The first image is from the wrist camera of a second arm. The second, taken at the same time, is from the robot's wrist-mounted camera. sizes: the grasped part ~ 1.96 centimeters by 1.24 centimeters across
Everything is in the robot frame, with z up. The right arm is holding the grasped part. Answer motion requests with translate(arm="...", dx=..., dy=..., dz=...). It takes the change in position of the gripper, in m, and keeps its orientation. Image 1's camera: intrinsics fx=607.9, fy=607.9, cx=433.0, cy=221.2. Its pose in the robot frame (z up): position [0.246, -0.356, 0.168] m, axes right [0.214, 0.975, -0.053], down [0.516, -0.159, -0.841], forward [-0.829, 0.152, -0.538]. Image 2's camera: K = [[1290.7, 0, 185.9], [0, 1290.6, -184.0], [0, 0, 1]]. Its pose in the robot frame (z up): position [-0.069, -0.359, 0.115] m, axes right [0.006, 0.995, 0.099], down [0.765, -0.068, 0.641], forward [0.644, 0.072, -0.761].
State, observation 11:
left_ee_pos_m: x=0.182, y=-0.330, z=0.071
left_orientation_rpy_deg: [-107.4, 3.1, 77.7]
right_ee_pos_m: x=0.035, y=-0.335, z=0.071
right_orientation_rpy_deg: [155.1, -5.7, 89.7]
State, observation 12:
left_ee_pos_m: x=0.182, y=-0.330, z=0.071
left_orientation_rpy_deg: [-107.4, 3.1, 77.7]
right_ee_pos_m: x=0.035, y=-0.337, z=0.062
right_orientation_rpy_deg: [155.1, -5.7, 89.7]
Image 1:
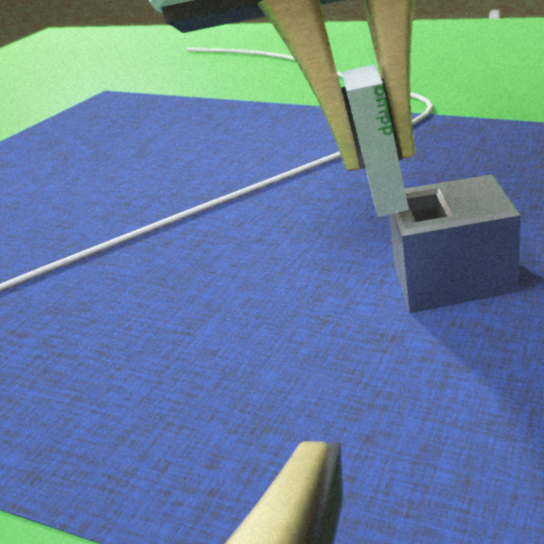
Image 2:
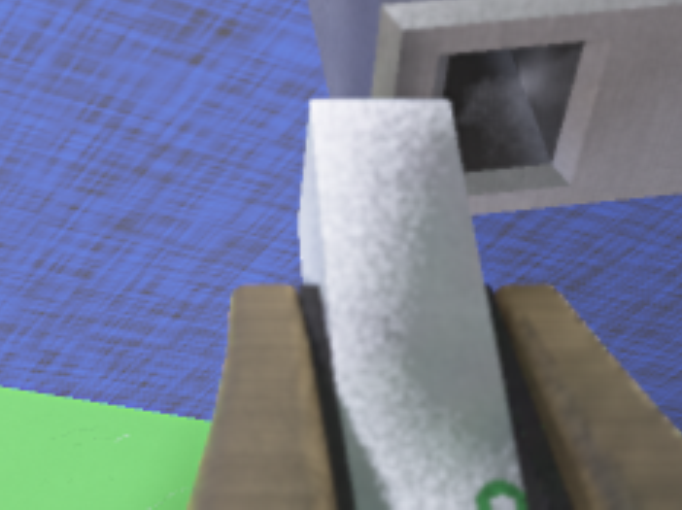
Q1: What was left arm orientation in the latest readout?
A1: [-107.4, 3.1, 77.7]
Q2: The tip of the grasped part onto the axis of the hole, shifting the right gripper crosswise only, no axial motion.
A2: translate(arm="right", dx=0.001, dy=0.015, dz=0.000)
